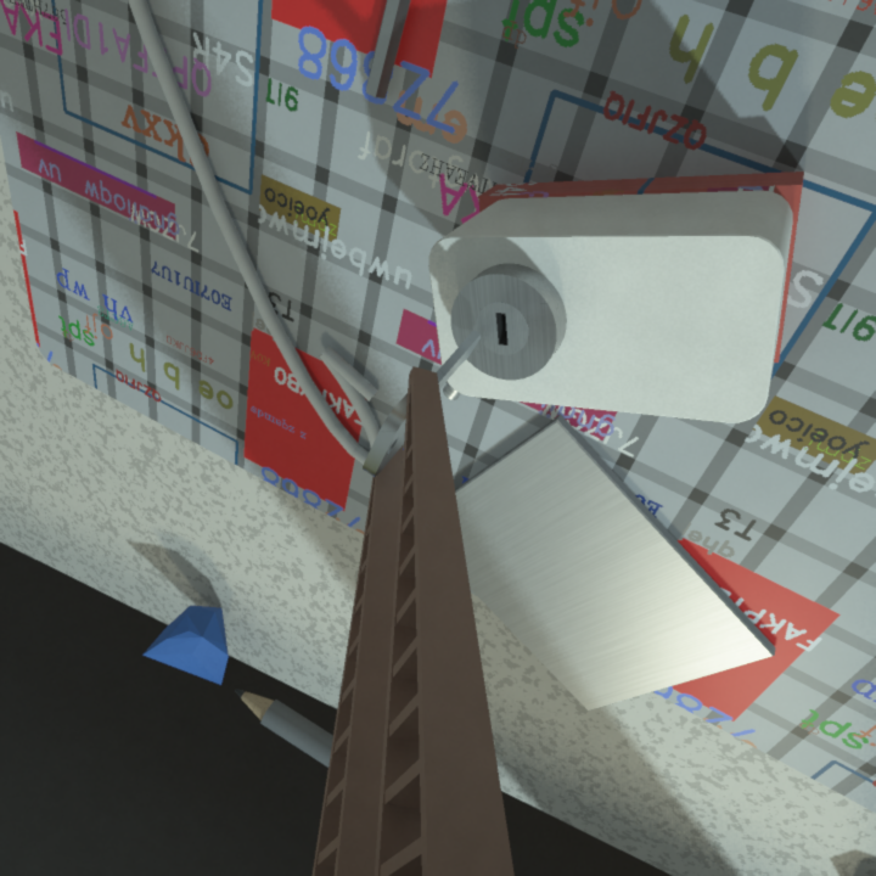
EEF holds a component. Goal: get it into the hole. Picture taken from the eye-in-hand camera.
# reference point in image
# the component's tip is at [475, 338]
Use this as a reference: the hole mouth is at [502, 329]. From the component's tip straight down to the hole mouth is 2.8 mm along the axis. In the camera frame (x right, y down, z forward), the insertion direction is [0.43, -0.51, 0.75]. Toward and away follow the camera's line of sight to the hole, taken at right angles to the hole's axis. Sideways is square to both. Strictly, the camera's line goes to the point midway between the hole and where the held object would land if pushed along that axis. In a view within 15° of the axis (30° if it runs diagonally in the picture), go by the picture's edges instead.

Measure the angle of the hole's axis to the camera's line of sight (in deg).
31.1
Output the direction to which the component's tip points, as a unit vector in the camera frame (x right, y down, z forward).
[0.41, -0.54, 0.73]
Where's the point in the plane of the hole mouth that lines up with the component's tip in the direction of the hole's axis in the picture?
[479, 334]
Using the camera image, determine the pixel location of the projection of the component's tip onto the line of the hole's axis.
[497, 333]
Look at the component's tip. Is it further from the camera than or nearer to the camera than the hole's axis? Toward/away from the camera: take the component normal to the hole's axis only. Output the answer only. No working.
Further
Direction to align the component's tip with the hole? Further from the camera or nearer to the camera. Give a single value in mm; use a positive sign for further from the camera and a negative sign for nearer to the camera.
-6
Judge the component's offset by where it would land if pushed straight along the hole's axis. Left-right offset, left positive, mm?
3 mm
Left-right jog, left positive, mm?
-3 mm
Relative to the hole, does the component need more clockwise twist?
No.
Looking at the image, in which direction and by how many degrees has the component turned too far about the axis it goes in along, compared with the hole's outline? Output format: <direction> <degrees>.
clockwise 32.5
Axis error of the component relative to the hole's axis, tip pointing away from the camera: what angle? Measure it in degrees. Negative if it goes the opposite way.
-0.8
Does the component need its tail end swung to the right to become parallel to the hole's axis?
No
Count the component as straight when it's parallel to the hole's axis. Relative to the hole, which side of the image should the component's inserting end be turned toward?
Right
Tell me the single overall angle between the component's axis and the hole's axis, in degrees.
2.3
